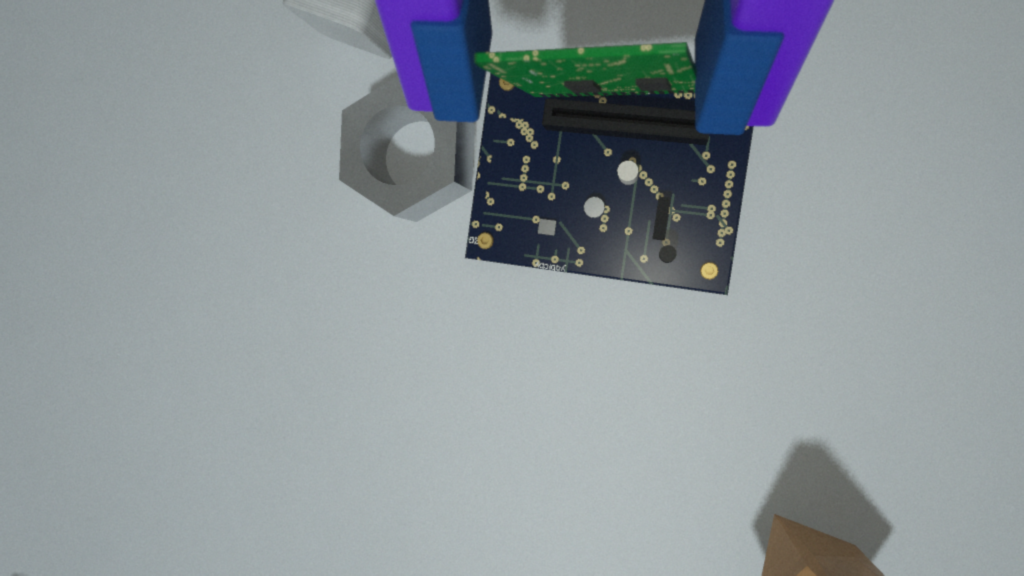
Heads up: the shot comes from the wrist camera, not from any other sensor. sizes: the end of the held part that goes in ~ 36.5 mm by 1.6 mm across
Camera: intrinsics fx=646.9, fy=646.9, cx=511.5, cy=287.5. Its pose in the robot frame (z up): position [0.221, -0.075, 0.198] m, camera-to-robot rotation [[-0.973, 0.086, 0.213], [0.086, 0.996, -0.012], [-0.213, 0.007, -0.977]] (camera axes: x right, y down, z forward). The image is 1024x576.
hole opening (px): (624, 118)
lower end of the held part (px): (615, 91)
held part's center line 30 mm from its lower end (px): (583, 62)

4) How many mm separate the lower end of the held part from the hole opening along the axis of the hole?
Can't tell exactly when looking along the axis: probably 14 to 32 mm. A look from the side would settle it.
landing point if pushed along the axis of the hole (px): (620, 114)

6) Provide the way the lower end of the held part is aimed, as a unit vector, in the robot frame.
[-0.14, -0.10, -0.99]

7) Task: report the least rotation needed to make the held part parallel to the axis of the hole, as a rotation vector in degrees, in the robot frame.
[5, -8, 0]

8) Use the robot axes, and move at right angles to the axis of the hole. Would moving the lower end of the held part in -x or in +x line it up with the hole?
-x

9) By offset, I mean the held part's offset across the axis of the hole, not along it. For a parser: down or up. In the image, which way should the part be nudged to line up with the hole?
down

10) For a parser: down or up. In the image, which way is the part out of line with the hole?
up

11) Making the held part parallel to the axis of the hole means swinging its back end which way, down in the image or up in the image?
up

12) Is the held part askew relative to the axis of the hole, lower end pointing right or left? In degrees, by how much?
right, 7.5°

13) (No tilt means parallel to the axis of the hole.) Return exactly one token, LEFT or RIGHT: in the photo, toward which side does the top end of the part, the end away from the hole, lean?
LEFT

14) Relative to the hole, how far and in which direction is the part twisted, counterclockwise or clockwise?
It's twisted 4.5° counterclockwise.

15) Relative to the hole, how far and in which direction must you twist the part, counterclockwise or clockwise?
Twist it 4.5° clockwise.

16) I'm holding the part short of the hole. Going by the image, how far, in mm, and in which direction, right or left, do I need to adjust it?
1.2 mm, right

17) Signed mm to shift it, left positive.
-1.2 mm
